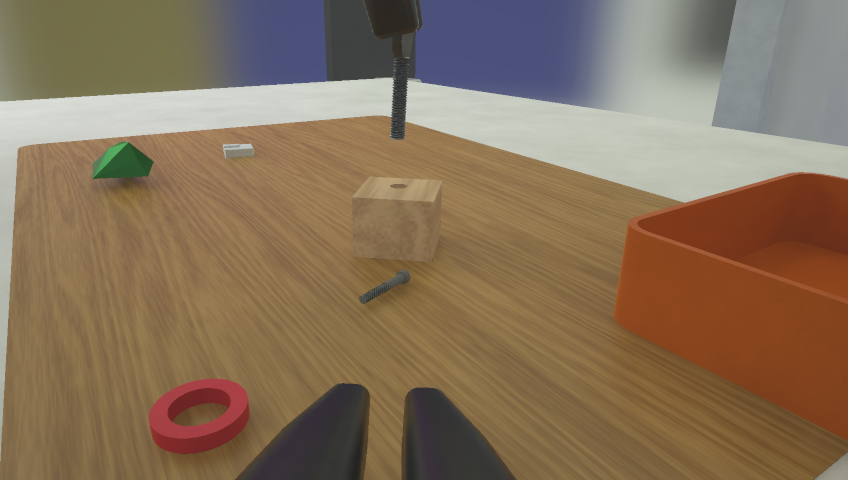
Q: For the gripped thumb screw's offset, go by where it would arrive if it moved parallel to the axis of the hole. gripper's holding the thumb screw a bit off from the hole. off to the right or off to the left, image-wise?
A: to the left

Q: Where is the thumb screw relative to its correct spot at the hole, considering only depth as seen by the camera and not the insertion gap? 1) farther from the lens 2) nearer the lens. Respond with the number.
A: 1

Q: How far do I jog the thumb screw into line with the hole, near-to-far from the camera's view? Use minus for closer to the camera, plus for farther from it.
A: -3.1 mm

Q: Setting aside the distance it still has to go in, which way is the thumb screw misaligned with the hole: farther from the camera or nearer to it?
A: Farther

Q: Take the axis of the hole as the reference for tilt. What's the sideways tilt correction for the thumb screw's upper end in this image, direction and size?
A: Left, 3°
